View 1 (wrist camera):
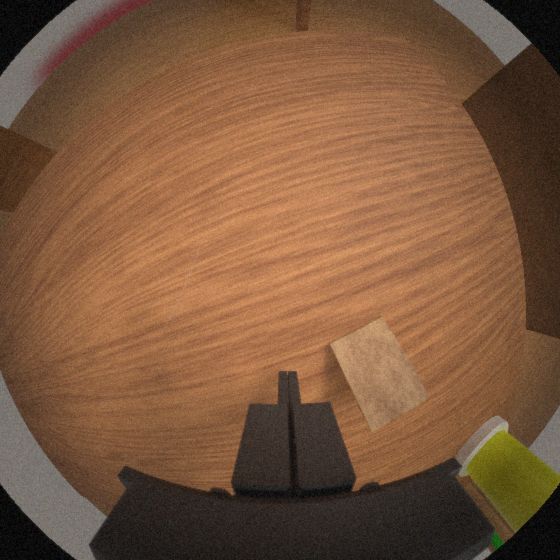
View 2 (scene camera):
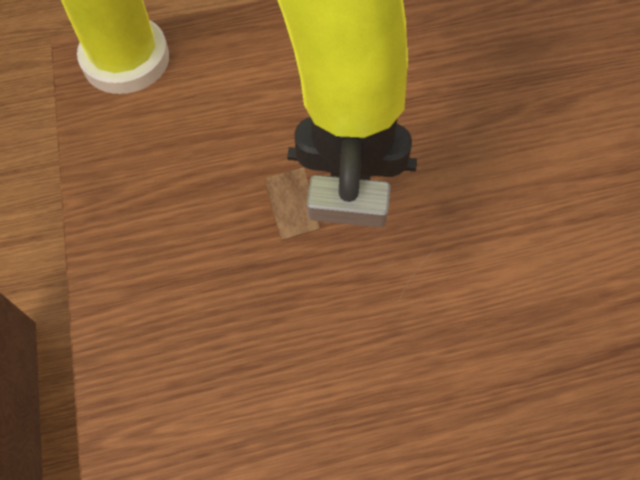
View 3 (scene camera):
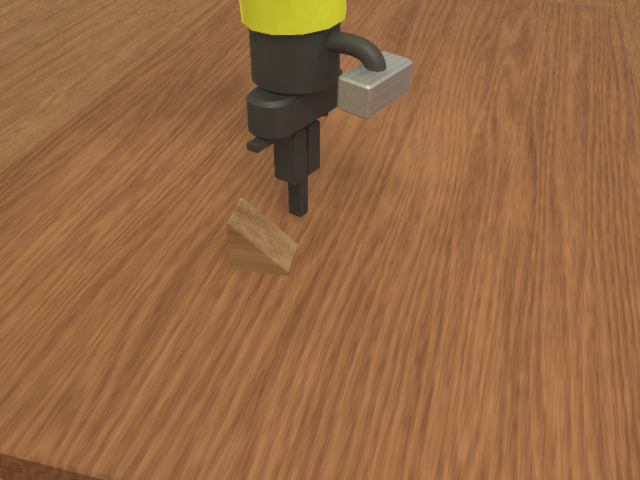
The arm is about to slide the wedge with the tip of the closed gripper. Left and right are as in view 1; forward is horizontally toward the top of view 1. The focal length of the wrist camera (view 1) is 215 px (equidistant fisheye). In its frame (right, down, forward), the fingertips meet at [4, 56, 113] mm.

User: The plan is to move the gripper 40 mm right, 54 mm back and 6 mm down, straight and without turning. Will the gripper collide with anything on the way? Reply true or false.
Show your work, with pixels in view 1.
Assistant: Path of the gripper's tip: [287, 379] to [341, 434]
Height above the table: 11 mm to 5 mm
Nothing is in the way.
Answer: false
